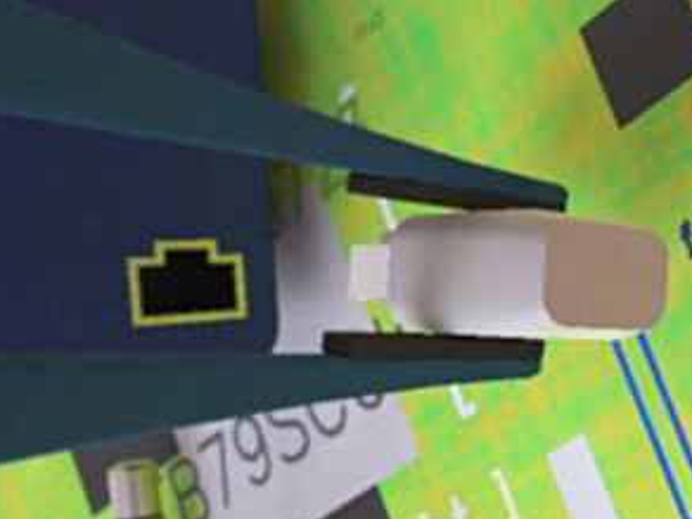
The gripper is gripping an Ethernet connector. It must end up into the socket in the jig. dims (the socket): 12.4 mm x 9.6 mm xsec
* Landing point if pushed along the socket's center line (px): (196, 275)
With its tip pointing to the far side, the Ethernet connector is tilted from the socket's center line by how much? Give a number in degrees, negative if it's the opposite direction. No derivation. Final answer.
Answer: 7
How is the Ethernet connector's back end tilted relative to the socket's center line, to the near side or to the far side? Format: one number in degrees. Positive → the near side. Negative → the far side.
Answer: 7
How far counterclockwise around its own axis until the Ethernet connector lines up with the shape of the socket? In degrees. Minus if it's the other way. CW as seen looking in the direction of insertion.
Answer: 7
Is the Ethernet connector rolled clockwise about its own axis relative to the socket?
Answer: Yes
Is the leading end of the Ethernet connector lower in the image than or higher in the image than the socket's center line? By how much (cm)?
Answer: Higher, 0.19 cm
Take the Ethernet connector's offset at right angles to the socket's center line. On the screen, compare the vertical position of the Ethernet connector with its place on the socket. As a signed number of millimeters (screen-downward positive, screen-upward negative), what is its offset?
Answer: -1.9 mm
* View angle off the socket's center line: 27 degrees
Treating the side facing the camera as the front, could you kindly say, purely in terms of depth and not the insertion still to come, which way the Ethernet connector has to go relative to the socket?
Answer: Toward the front
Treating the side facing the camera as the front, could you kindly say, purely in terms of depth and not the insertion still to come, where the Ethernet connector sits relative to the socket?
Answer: Behind it
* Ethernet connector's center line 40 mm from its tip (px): (597, 276)
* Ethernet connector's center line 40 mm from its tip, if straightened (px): (630, 275)
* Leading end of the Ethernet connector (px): (397, 275)
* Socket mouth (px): (189, 288)
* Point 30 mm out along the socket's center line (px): (322, 289)
